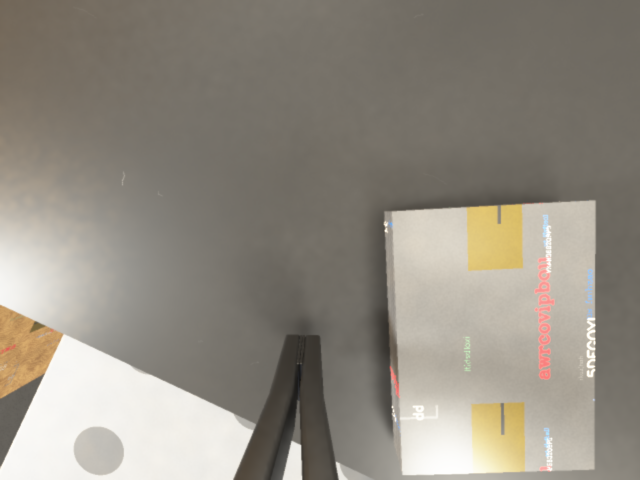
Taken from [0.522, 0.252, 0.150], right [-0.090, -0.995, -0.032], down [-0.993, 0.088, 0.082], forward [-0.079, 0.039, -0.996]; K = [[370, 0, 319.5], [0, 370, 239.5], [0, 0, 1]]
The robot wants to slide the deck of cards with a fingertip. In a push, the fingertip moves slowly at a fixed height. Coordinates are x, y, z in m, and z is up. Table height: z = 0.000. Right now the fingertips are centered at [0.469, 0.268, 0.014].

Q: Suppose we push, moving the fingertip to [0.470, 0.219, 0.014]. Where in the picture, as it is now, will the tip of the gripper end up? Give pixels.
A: [432, 340]

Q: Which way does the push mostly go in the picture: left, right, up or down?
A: right

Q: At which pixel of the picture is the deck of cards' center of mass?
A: [483, 333]

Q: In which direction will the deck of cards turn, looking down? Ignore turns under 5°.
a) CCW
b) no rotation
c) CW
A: b
